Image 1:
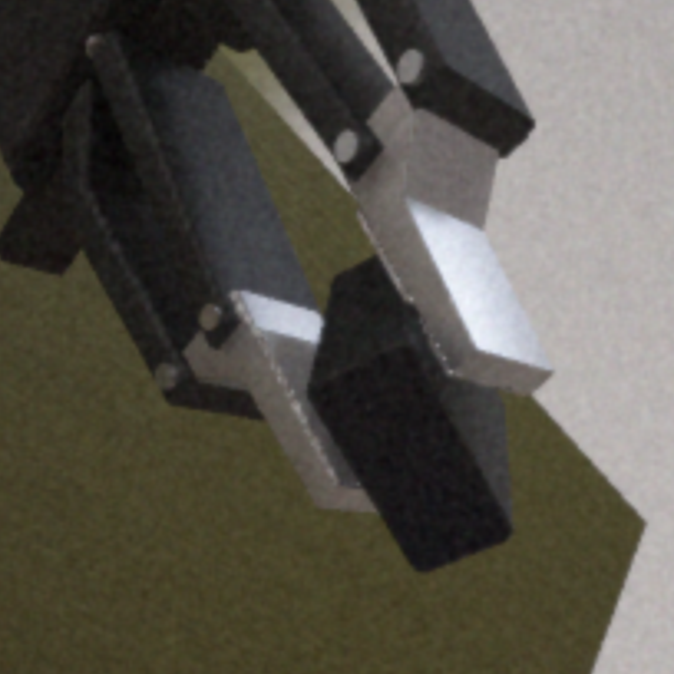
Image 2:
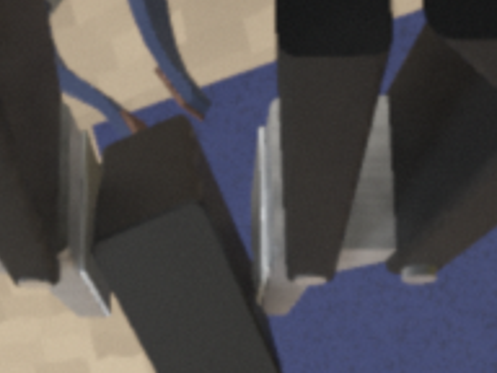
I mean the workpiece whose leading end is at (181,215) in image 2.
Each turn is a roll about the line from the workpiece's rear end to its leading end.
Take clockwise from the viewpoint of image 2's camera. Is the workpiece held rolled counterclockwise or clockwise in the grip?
counterclockwise
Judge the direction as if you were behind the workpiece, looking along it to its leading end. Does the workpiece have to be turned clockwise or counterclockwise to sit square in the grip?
clockwise
